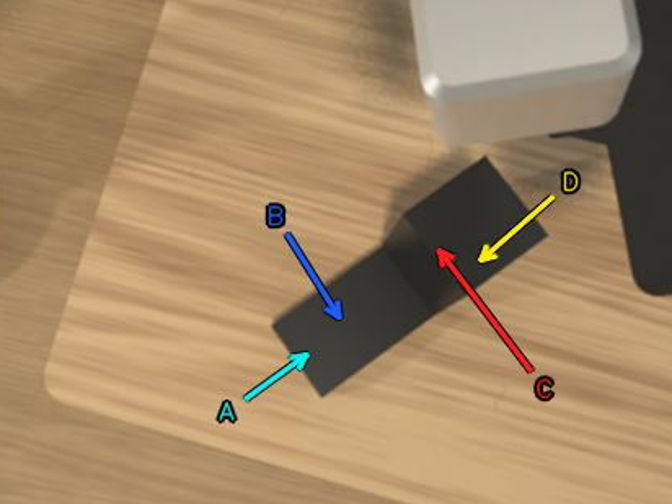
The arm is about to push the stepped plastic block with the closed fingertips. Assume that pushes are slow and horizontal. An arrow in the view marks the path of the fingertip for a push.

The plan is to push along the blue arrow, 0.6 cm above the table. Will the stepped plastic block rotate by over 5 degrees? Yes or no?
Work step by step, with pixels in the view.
The push goes from (287, 235) to (338, 316).
In the view, it goes mostly down.
The center of mass is at (433, 260). Projected to the push's height, it's at (423, 270).
The push's line passes left of the center of mass.
Pushing down, left of the center of mass, turns it counterclockwise.
Answer: Yes
